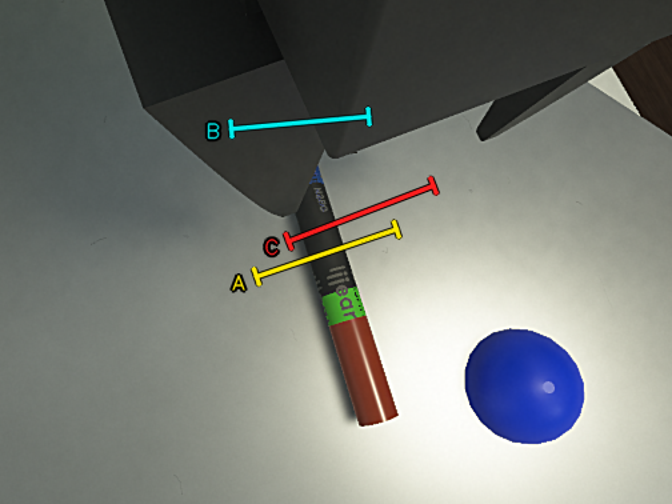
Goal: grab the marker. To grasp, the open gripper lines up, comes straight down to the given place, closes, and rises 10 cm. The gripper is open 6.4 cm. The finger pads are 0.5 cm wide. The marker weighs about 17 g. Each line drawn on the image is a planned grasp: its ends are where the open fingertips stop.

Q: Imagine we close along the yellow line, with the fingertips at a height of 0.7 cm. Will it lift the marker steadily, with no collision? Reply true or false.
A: true
